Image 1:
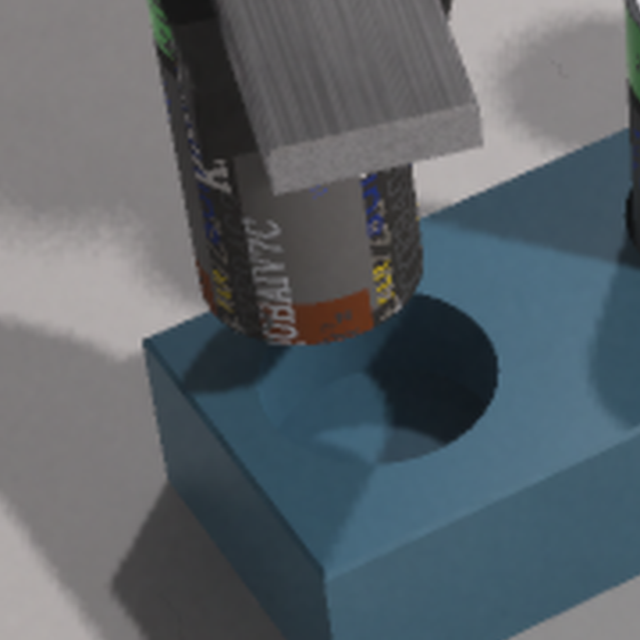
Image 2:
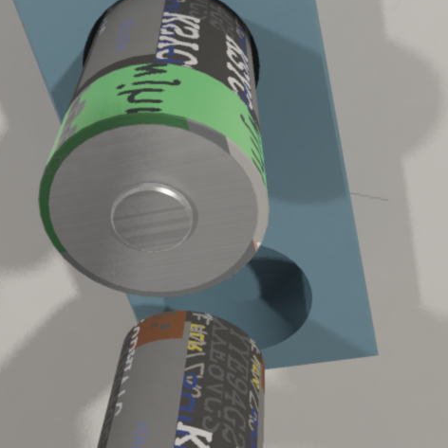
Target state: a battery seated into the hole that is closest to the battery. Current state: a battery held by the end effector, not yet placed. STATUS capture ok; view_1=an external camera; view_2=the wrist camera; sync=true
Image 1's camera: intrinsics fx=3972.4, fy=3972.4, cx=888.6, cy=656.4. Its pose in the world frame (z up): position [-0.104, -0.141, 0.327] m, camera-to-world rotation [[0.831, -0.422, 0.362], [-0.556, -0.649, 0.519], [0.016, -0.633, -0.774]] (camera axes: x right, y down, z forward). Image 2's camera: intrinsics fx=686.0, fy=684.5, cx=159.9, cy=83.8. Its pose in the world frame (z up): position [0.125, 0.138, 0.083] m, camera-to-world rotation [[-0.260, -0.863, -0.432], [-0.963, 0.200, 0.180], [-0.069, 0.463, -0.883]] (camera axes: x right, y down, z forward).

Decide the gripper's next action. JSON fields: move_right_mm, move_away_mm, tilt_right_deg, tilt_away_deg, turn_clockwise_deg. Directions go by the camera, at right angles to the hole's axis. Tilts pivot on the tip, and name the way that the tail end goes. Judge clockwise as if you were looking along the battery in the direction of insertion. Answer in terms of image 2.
{"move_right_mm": 8.4, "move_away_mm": -4.6, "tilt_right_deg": 5, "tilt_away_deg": 0, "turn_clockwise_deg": 0}
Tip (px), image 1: (312, 272)
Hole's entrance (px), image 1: (378, 375)
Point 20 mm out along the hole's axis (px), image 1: (363, 254)
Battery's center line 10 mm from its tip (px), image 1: (302, 206)
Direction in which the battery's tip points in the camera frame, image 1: [0.02, 0.69, 0.73]
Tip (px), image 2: (192, 361)
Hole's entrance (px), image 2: (237, 299)
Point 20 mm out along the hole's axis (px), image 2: (241, 389)
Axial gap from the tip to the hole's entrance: 11 mm
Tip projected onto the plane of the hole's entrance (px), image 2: (193, 316)
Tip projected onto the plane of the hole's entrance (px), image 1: (321, 336)
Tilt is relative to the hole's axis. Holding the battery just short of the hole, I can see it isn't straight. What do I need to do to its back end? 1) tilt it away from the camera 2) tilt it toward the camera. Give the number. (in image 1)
2
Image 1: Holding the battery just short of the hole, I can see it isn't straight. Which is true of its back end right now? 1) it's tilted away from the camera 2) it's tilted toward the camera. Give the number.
1
